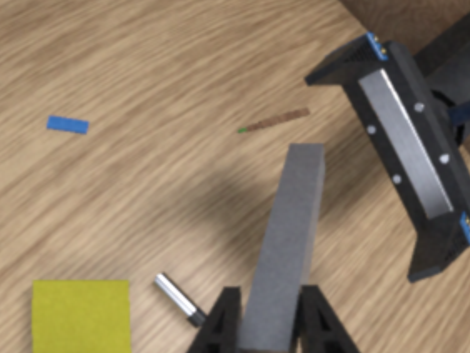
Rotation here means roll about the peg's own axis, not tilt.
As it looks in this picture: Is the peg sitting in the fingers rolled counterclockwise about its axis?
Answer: Yes
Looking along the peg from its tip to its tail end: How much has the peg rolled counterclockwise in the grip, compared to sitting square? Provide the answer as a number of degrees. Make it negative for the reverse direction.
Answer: -6
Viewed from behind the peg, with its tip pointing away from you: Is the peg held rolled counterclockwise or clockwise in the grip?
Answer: Counterclockwise
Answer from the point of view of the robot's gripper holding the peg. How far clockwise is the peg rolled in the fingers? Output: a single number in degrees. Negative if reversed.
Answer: -6
